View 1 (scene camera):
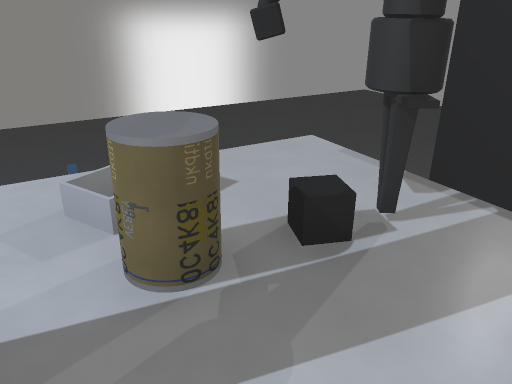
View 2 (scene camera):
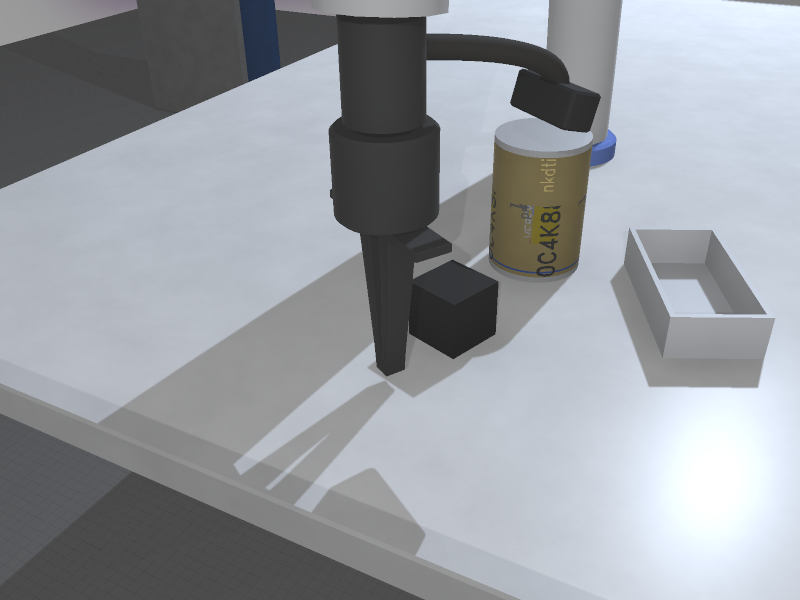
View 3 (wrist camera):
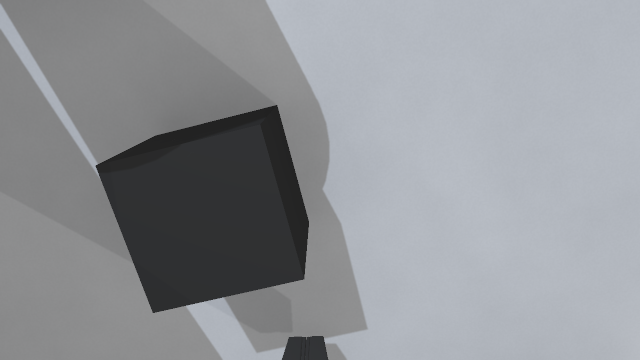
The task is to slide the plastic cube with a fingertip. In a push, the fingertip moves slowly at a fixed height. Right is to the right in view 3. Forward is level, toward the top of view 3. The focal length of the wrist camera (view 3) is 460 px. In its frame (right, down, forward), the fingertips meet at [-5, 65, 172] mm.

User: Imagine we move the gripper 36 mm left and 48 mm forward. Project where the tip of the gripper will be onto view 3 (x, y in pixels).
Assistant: [201, 231]

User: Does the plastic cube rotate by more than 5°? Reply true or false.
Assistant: true

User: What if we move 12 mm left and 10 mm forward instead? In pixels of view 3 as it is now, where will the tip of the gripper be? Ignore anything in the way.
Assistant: [273, 328]
